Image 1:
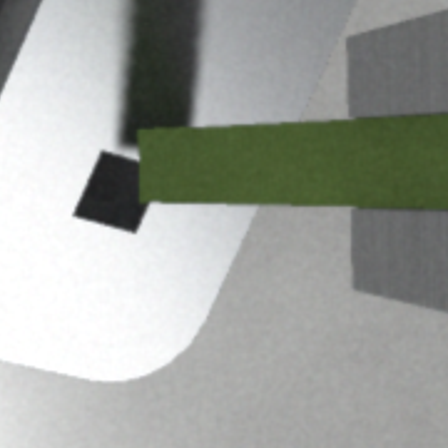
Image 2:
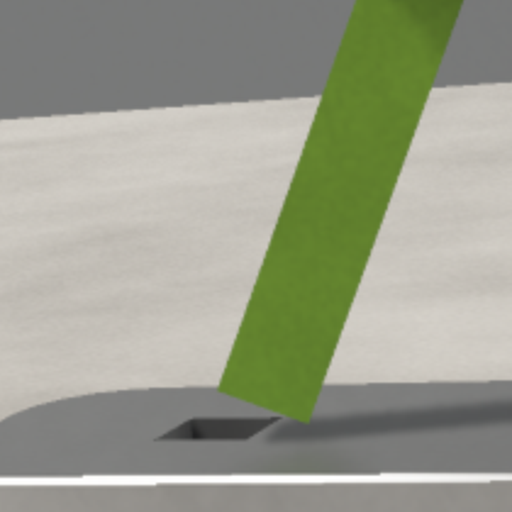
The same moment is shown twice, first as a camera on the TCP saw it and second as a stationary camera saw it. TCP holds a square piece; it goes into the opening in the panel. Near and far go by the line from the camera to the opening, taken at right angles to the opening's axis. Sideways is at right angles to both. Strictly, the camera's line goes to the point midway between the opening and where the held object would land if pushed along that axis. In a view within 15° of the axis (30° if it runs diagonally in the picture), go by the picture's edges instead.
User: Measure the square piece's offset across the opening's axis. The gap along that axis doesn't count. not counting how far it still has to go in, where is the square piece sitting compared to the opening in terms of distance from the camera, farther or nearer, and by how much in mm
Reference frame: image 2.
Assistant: nearer, 4 mm
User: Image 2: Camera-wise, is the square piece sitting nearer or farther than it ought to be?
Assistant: nearer
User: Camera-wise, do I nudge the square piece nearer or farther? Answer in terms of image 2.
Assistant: farther
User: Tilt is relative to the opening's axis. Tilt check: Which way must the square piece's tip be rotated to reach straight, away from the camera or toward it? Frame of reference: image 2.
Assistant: The tip must be rotated 10° toward the camera.
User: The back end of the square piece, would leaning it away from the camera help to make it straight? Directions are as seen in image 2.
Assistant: Yes
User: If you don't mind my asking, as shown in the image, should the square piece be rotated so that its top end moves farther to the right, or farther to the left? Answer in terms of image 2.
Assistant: Its top end should move 24° farther to the left.
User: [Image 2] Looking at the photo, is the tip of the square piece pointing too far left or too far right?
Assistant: It's pointing too far left.
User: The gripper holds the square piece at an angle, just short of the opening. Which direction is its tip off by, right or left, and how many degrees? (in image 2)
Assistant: Left, 24 degrees
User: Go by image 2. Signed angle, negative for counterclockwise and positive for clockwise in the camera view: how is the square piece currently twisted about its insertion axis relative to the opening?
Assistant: -15°
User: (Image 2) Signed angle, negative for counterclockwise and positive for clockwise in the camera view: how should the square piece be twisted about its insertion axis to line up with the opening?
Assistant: 15°
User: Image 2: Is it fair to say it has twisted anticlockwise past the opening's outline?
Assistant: Yes
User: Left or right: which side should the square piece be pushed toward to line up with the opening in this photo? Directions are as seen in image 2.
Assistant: left
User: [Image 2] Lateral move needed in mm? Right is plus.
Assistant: -4 mm
